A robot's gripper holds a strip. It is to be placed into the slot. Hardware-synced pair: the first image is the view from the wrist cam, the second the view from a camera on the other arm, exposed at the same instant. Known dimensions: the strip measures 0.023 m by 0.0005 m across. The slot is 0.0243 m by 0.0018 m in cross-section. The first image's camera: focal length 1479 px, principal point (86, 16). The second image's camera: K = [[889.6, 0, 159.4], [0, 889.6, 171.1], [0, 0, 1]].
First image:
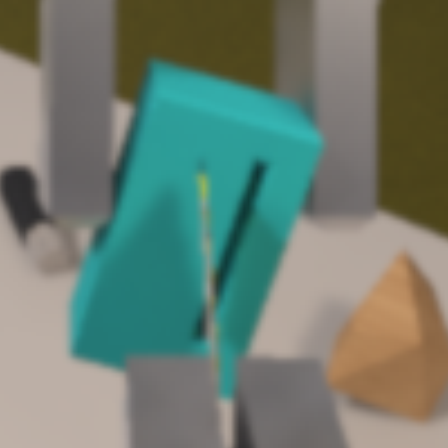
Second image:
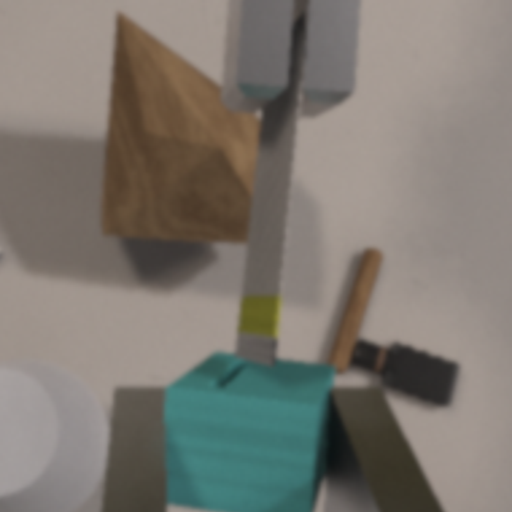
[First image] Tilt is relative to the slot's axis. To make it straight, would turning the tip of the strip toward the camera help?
No

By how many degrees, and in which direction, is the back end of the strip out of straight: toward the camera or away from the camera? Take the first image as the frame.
6.2°, away from the camera

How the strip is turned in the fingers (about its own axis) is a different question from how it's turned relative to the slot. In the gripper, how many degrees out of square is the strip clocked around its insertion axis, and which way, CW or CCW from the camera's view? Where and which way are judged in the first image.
6.2° CCW

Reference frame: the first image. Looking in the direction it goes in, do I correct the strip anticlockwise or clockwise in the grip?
clockwise

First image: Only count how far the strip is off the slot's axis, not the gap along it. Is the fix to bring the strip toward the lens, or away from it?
Away from the lens, 2.8 mm.

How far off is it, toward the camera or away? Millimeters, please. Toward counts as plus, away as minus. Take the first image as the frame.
+2.8 mm

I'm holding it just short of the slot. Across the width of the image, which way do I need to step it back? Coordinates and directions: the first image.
To the right.

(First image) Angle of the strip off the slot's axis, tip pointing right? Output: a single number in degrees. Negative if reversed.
4.7

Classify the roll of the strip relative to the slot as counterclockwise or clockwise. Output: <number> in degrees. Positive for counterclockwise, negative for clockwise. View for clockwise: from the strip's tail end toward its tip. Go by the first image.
22.5

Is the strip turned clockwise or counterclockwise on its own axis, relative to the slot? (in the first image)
counterclockwise
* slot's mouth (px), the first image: (230, 254)
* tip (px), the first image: (208, 245)
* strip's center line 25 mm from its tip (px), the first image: (214, 367)
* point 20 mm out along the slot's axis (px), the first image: (249, 328)
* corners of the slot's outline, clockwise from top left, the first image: (255, 161), (270, 165), (206, 345), (192, 341)
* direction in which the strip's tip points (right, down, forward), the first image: [0.05, -0.36, 0.93]
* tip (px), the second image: (253, 361)
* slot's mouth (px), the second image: (231, 372)
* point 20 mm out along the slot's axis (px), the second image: (240, 243)
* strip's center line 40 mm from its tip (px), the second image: (279, 107)
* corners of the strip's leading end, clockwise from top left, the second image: (235, 356), (238, 357), (274, 366), (270, 365)
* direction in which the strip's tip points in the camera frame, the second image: [-0.12, 0.98, -0.16]
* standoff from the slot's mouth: 2.3 mm
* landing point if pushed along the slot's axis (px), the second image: (252, 376)
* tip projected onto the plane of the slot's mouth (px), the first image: (206, 238)
